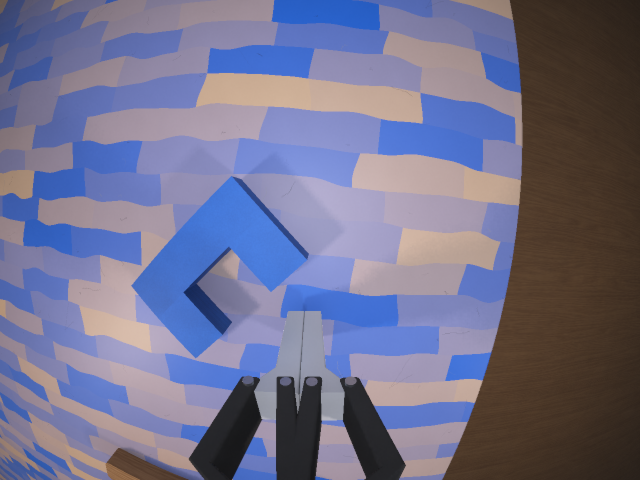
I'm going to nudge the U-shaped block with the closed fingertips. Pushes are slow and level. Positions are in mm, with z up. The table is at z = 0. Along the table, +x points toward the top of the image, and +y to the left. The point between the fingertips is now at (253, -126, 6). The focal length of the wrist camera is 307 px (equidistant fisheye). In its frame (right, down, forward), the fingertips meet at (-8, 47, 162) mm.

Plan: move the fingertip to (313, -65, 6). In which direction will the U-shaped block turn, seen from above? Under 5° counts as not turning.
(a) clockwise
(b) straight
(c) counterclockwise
c

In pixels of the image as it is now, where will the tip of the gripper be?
(192, 217)

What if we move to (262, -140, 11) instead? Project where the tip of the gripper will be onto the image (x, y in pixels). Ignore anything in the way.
(331, 314)
